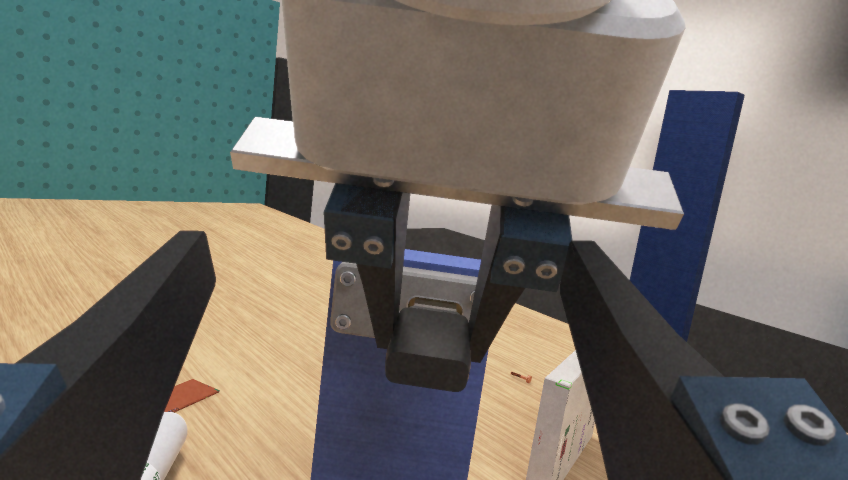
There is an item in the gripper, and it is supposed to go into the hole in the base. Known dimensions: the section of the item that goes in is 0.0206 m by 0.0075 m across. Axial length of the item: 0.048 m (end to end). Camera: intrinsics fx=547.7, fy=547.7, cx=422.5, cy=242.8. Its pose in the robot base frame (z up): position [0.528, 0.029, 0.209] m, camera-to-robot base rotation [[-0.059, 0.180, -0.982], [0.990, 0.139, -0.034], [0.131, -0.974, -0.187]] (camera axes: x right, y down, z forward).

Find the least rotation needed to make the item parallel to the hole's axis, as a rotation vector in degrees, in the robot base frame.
[0, 0, 0]

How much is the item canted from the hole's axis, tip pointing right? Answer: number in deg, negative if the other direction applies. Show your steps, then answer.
Tip at [433, 318]
30 mm back along its center line: [429, 348]
If it were straight, that would be at [429, 348]
The difference has a component of 0.1 px left
At about 3.19 px/mm, that's 0.1 / 3.19 = 0.0 mm
Its rear end leans asin(0.0 / 30) = 0° that way
Final answer: 0

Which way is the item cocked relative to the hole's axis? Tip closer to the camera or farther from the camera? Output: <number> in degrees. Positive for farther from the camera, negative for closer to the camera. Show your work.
Tip at [433, 318]
30 mm back along its center line: [429, 348]
If it were straight, that would be at [429, 348]
The difference has a component of 0.0 px farther from the camera
At about 3.02 px/mm, that's 0.0 / 3.02 = 0.0 mm
Its rear end leans asin(0.0 / 30) = 0° that way
Final answer: 0

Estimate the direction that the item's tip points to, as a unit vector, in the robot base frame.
[-1.00, 0.00, 0.00]

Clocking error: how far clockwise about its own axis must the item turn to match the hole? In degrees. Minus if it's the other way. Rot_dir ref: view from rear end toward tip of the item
0

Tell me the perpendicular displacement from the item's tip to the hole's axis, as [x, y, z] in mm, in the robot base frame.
[0.0, 0.1, 0.0]

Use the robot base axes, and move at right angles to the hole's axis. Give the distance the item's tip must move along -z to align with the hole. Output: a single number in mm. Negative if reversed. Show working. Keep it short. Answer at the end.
Move right ≈ 0.1 mm, along [0.00, 1.00, 0.01]
Move farther from the camera ≈ 0.0 mm, along [0.00, 0.01, -1.00]
z: 0.1 × 0.01 + 0.0 × -1.0 = 0.0 mm
Final answer: 0.0

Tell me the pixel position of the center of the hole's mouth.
[435, 309]

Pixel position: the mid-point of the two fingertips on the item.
[430, 339]

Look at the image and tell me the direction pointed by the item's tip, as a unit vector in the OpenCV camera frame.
[0.06, -0.18, 0.98]

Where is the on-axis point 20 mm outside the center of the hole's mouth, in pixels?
[432, 326]

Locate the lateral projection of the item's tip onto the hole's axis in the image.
[434, 318]

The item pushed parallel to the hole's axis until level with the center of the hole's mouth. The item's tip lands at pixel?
[434, 309]
